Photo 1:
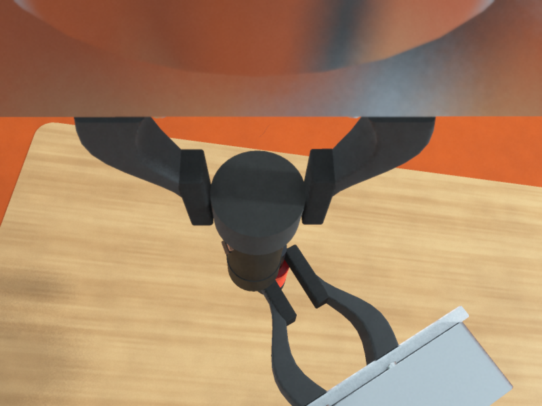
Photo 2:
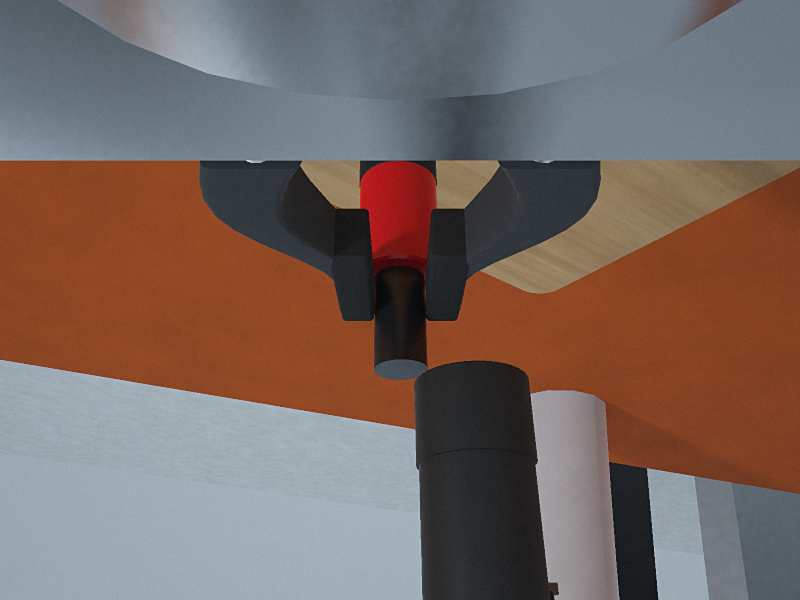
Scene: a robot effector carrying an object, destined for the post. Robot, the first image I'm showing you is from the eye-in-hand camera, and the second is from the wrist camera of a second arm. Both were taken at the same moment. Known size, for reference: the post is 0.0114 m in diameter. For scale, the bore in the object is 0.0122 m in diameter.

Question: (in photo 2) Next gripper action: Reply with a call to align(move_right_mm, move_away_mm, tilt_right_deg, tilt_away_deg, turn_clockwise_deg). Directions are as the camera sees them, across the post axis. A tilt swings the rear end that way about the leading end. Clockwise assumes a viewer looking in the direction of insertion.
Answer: align(-14.3, 3.6, 0, 0, 0)
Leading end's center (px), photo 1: [253, 266]
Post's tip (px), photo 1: [274, 247]
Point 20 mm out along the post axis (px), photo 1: [277, 231]
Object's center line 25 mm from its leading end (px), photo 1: [254, 248]
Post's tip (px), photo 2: [400, 370]
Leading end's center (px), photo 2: [471, 382]
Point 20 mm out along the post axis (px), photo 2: [402, 464]
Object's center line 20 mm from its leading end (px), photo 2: [477, 482]
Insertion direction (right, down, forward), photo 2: [-0.01, -0.88, 0.47]
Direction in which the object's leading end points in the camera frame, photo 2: [-0.01, -0.88, 0.47]
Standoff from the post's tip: 5 mm
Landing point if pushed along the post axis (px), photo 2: [469, 360]
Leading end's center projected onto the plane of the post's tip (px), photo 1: [253, 269]
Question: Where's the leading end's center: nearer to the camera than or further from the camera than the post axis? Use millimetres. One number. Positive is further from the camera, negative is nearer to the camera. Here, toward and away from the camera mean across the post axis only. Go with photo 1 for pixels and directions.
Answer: -12
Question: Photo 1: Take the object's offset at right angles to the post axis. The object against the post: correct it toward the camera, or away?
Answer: away
